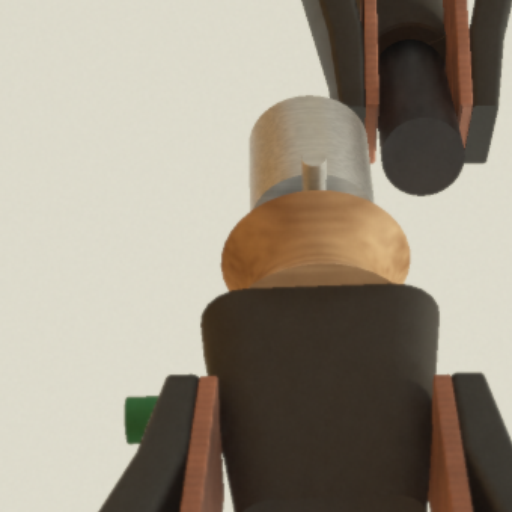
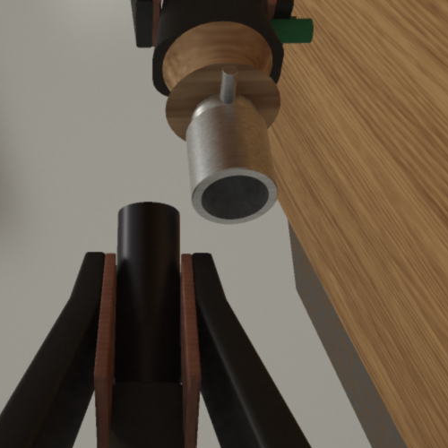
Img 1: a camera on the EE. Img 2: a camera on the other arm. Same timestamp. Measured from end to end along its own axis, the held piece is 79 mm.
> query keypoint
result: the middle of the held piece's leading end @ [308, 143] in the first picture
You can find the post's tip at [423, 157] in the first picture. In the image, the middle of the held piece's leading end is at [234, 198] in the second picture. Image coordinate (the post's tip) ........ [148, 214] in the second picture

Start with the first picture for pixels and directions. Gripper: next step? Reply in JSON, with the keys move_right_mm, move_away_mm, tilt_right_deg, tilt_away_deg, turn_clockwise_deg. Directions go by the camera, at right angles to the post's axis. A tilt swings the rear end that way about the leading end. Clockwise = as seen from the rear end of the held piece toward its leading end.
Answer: {"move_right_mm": 19.2, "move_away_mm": 5.4, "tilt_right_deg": -1, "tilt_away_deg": -15, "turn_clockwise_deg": 0}
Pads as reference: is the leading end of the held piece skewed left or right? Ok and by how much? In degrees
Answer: left, 2 degrees
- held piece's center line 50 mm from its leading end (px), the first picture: [322, 363]
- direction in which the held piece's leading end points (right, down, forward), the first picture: [-0.05, -0.75, 0.66]
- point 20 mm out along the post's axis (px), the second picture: [149, 138]
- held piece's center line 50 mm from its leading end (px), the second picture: [215, 54]
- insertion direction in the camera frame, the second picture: [0.00, 0.94, -0.34]
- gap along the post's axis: 2.7 mm
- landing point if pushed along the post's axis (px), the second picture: [235, 208]
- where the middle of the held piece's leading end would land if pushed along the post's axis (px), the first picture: [308, 137]
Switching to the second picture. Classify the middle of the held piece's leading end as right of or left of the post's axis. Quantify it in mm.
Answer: right, 19.8 mm
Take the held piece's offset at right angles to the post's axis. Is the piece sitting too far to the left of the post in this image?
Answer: No
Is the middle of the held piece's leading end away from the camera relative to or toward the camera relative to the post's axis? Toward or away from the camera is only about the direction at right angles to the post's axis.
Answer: toward
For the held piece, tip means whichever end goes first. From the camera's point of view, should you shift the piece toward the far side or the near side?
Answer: The far side
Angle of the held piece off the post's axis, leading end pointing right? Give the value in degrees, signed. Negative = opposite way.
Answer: 3
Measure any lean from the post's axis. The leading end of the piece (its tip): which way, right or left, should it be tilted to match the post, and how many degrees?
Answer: Left, 3°
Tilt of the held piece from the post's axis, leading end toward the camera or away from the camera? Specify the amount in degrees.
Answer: toward, 15 degrees
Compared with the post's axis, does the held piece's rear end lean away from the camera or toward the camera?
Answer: away
